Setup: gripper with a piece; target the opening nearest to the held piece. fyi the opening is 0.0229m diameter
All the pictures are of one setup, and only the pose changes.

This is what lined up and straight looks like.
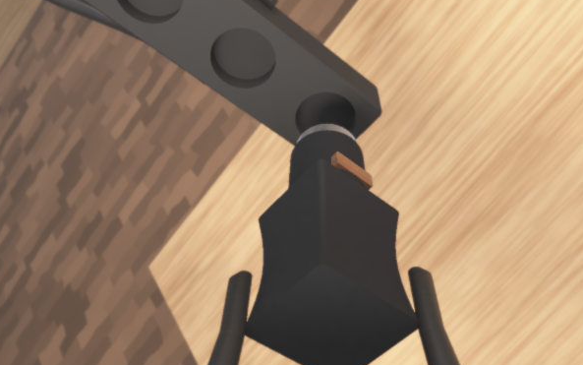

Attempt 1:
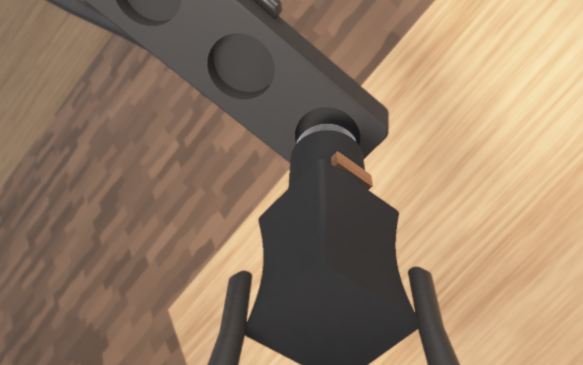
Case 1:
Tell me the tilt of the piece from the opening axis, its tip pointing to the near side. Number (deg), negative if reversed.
5

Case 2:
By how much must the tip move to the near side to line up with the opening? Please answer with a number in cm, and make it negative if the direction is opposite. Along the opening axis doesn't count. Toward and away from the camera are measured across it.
0.26

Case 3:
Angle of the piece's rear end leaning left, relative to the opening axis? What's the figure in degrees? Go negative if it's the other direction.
-8

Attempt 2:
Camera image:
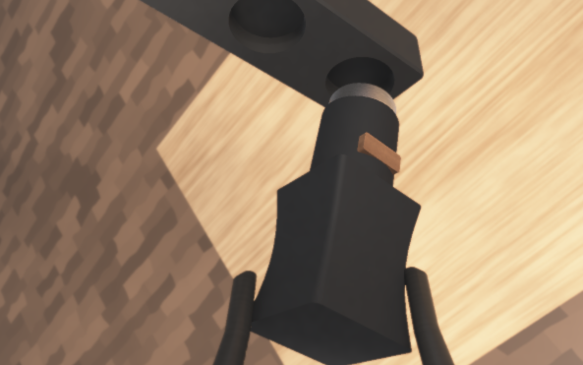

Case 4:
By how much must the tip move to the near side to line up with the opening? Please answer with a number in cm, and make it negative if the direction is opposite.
-0.01

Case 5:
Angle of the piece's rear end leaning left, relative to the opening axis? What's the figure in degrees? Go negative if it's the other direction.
10

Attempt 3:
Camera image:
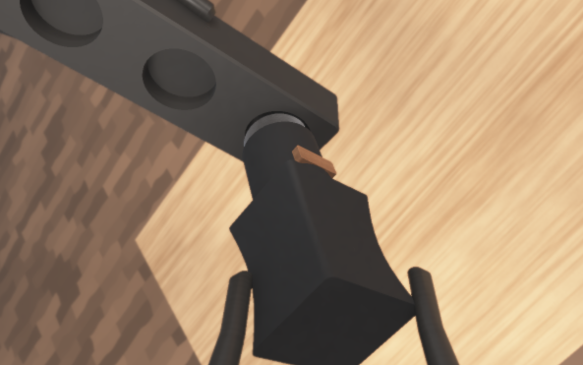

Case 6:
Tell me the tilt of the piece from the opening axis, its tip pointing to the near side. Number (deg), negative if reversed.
-3

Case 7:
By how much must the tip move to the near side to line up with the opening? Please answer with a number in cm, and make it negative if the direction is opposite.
-0.19

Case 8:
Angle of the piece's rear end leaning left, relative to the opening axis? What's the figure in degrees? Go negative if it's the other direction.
-14

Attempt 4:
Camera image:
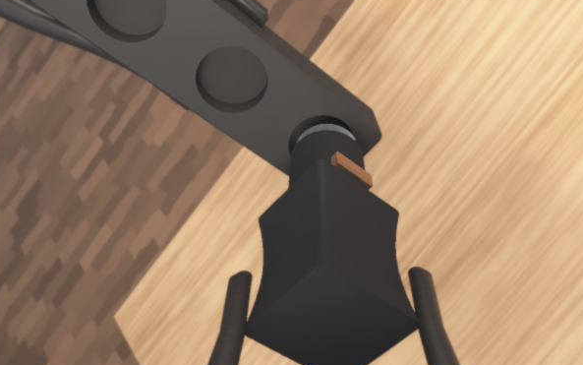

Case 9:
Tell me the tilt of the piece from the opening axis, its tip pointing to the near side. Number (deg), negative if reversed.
3

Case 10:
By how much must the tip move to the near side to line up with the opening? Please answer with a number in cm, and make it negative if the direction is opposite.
0.13

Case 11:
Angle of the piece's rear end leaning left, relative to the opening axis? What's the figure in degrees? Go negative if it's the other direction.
5

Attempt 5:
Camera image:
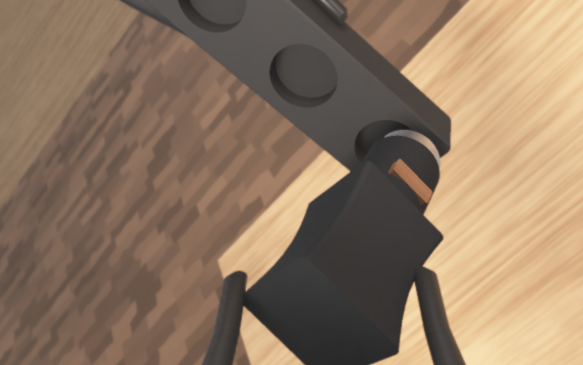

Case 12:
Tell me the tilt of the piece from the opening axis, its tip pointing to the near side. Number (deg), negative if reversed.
1

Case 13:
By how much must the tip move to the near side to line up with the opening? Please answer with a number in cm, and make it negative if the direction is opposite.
-0.06

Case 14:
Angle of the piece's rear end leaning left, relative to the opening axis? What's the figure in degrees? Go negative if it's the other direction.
13

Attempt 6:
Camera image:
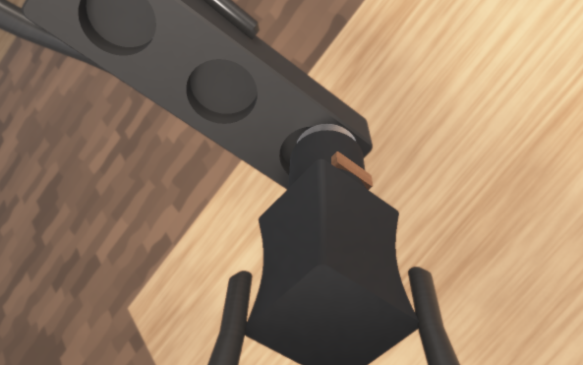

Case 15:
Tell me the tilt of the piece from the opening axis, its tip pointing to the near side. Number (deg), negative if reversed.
3

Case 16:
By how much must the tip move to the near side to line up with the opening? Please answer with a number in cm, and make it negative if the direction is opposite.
-0.26

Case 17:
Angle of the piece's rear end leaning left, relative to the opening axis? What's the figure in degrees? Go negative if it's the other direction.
2

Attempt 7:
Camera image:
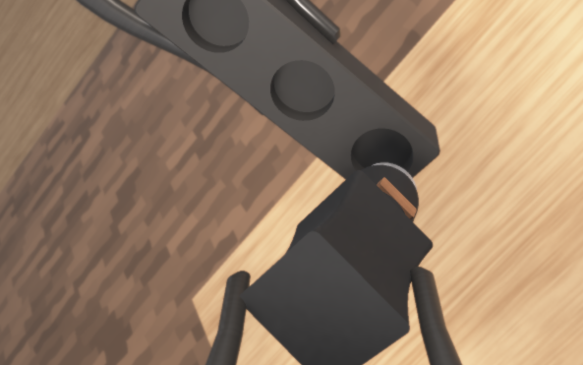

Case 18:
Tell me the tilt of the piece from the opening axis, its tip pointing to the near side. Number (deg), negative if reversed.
-11

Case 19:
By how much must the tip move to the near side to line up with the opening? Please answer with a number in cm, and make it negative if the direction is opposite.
0.59

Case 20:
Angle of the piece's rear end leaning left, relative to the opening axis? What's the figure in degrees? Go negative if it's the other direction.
12
